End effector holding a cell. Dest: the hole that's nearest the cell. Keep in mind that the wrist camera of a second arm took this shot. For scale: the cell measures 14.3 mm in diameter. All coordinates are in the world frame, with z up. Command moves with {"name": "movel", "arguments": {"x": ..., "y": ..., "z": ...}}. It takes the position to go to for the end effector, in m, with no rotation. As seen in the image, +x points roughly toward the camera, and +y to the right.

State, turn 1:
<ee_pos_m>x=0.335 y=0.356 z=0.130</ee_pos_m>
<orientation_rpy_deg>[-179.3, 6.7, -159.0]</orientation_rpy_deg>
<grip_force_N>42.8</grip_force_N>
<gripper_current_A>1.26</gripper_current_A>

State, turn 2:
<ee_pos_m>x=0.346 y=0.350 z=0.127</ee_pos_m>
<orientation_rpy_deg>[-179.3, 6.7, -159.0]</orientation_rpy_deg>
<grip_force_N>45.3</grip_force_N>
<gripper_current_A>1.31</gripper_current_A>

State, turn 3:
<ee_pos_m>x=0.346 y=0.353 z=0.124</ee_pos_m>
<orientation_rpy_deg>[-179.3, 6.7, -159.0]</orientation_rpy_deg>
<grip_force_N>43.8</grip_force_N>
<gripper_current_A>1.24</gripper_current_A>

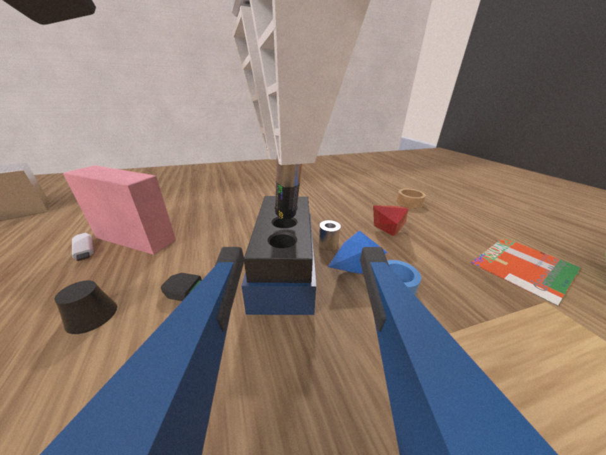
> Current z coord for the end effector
0.124 m

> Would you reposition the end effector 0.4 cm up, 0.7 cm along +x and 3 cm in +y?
{"name": "movel", "arguments": {"x": 0.353, "y": 0.383, "z": 0.128}}

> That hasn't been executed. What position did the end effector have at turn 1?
x=0.335 y=0.356 z=0.130
